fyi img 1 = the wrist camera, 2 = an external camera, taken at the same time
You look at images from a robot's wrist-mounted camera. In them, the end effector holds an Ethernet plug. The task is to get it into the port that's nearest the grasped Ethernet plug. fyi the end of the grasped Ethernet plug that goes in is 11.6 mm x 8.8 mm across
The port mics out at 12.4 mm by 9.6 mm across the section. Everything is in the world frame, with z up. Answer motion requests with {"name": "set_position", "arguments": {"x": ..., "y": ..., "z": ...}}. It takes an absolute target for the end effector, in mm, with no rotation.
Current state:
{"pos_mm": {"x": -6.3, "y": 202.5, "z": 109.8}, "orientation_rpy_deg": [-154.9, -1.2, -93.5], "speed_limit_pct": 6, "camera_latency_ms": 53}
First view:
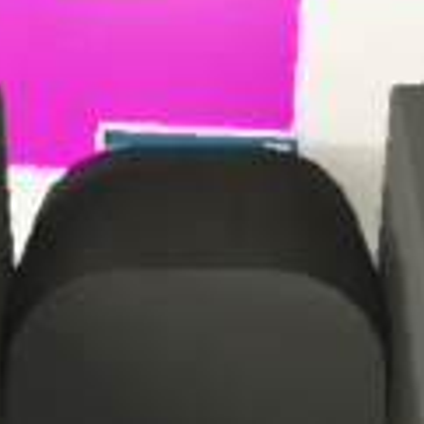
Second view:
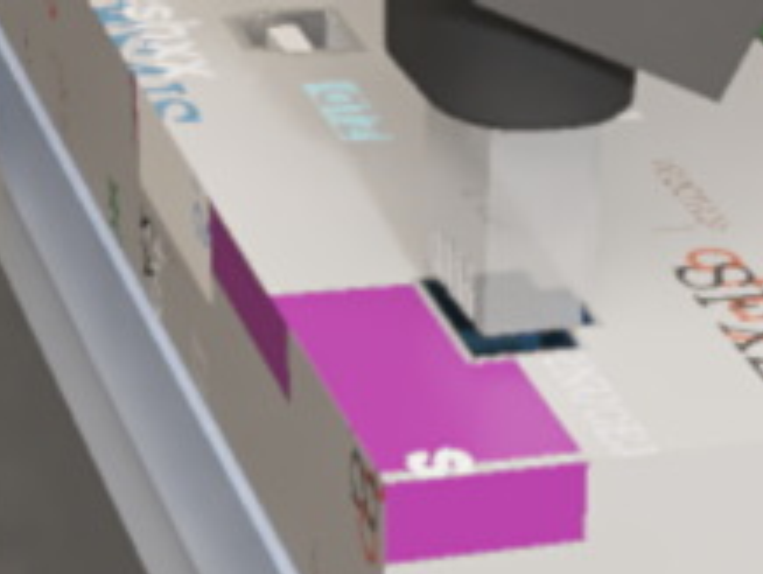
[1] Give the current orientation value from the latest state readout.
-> [-154.9, -1.2, -93.5]
